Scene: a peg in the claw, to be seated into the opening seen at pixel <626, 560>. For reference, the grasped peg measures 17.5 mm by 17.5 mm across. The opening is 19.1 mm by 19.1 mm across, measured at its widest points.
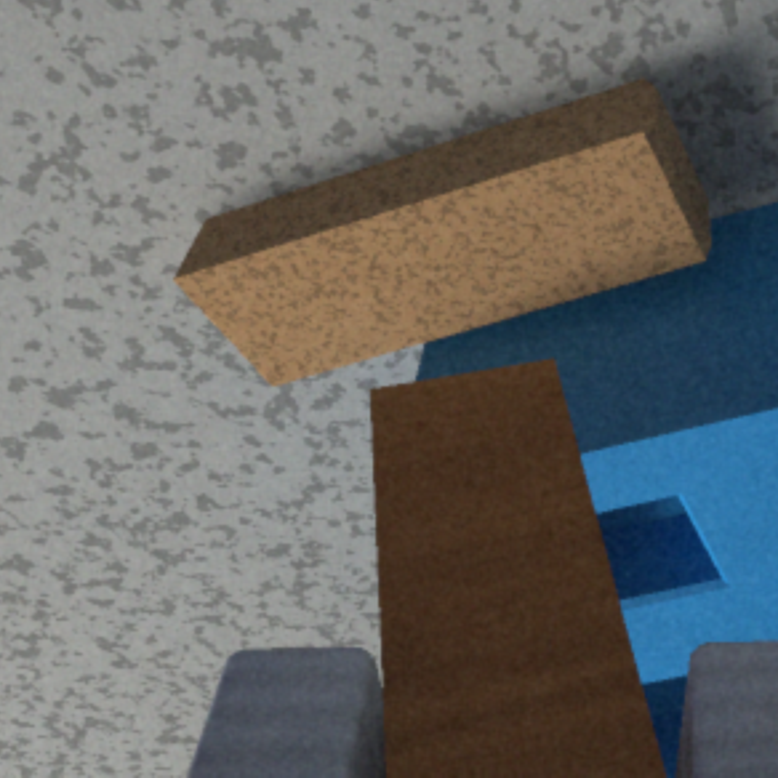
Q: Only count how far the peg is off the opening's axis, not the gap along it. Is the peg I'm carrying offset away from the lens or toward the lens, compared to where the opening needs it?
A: It's offset toward the lens.
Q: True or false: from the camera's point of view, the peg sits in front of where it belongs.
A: True
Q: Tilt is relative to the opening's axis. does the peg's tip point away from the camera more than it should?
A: yes
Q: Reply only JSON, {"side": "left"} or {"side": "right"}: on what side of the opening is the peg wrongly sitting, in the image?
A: {"side": "left"}
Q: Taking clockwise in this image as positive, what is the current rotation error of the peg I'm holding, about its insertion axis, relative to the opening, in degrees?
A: +21°
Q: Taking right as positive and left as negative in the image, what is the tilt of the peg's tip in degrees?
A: -14°
